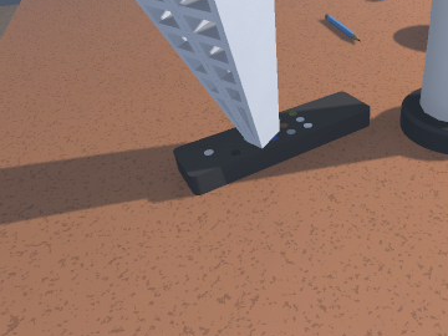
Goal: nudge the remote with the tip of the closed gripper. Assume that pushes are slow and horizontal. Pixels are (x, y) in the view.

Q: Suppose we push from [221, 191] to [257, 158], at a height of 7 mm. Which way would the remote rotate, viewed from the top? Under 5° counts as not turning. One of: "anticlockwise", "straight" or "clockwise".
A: clockwise
